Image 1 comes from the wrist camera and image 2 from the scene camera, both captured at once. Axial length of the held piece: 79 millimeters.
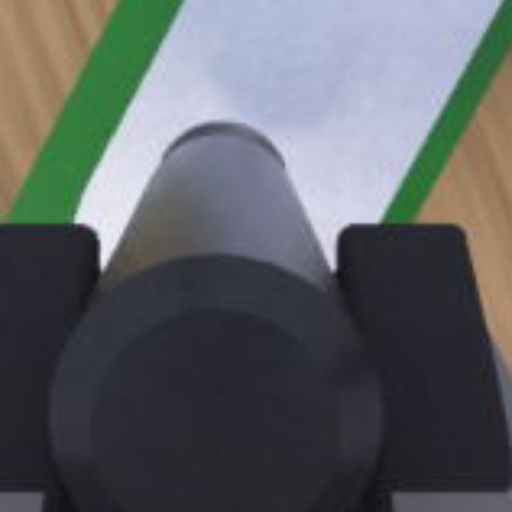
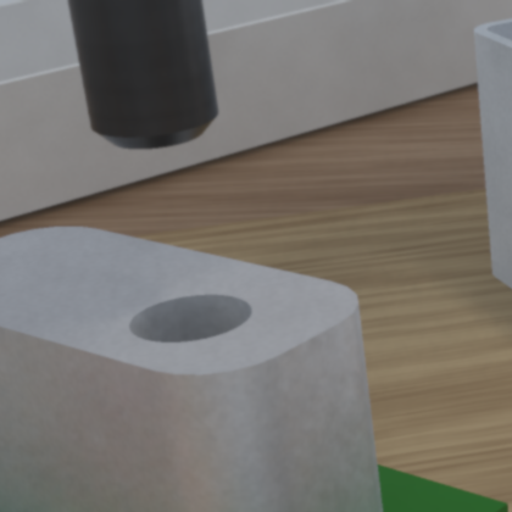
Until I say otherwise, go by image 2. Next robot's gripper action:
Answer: It's lined up and straight, so push it straight in.
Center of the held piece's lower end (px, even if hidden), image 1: (220, 210)
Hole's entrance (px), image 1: (221, 188)
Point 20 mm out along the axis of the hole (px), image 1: (221, 209)
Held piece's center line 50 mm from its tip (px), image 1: (218, 306)
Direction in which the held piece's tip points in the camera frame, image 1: [0.00, -0.15, 0.99]
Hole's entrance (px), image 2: (190, 317)
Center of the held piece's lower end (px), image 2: (157, 135)
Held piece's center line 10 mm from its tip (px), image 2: (143, 49)
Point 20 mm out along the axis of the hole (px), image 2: (164, 158)
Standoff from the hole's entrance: 23 mm
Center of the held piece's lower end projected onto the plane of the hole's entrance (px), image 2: (188, 318)
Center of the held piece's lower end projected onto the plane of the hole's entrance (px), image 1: (221, 186)
